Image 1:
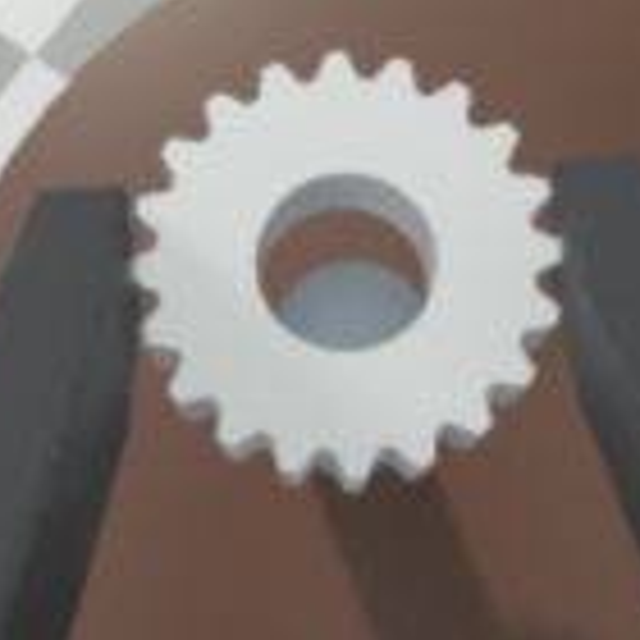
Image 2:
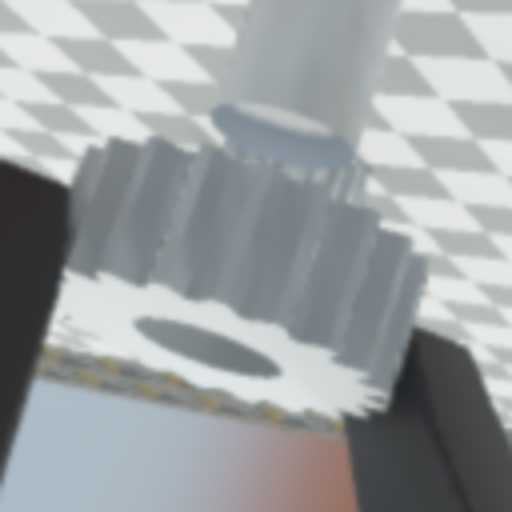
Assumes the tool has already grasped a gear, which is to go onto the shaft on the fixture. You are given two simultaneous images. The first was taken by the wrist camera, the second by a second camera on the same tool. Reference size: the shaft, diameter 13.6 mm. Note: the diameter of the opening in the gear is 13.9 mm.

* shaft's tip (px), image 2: [282, 137]
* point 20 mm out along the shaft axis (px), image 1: [354, 300]
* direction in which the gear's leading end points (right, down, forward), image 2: [0.34, -0.86, 0.37]

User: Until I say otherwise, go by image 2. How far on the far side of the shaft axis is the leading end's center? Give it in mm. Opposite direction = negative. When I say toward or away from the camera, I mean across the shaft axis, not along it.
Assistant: 3.1

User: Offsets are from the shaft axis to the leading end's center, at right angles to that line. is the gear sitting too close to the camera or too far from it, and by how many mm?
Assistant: too far from the camera, 3.1 mm

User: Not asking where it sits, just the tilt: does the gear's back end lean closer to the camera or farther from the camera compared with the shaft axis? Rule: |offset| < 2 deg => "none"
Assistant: none
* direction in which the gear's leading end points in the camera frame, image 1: [0.04, 0.36, 0.93]
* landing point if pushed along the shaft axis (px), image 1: [343, 304]
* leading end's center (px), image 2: [252, 220]
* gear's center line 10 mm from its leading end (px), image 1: [345, 267]

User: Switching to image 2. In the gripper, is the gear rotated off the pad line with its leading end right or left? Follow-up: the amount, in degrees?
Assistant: right, 2 deg
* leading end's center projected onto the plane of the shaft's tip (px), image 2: [276, 148]
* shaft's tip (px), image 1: [353, 339]
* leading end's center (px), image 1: [343, 290]
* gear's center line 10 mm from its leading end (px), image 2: [216, 323]

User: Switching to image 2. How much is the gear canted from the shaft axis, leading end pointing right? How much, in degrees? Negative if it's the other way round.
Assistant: 1

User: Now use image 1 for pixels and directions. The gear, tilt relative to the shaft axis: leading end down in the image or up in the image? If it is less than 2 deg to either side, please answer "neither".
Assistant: neither
